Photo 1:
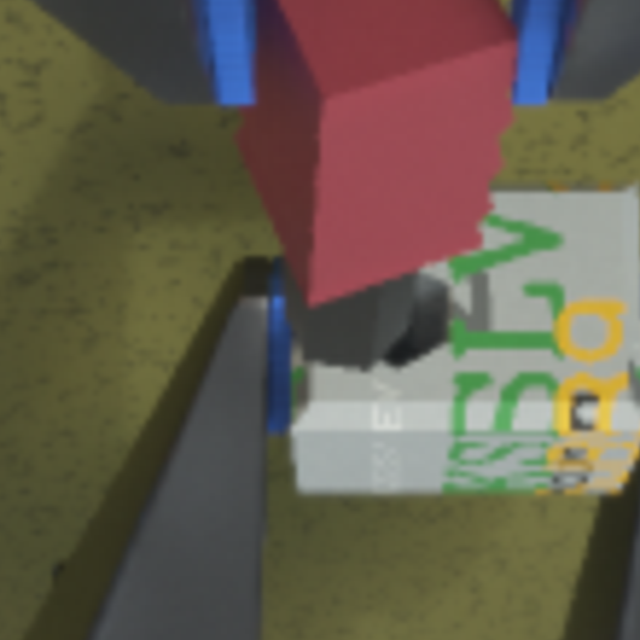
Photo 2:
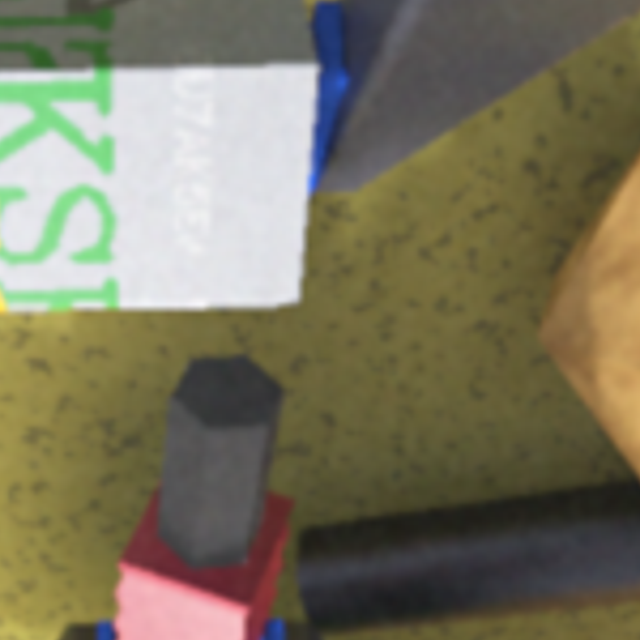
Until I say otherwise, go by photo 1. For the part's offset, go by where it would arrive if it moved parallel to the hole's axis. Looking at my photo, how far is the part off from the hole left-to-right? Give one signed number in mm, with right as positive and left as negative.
-4 mm

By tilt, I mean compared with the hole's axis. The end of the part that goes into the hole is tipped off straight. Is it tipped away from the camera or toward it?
toward

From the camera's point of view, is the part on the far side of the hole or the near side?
The near side

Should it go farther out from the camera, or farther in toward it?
Farther out from the camera, 5 mm.

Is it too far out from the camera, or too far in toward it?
Too far in toward the camera, 5 mm.

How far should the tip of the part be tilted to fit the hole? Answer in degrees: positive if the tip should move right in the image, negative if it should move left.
+3°

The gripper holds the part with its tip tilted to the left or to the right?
The tip is tilted to the left.

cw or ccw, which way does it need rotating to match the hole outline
cw

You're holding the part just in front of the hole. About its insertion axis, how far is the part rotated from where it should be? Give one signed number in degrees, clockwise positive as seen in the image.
-22°

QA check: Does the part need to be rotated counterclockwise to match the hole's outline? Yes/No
No
